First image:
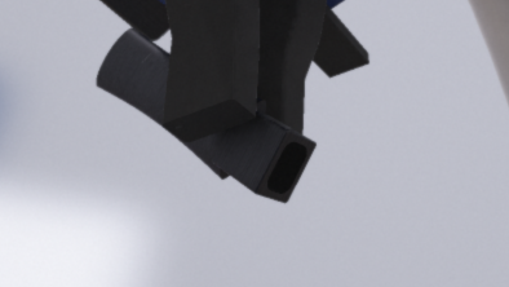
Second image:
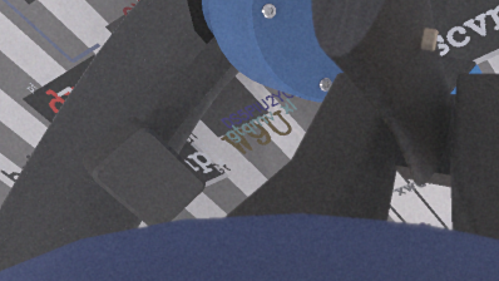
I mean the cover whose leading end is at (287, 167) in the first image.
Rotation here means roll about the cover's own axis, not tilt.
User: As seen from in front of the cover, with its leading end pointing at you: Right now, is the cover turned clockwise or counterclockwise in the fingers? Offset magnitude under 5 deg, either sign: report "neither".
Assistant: counterclockwise

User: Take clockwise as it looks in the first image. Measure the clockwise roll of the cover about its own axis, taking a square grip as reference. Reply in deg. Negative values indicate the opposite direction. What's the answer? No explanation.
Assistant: -10

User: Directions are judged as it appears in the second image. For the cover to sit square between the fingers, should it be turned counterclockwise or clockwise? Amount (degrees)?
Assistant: counterclockwise, 10 deg
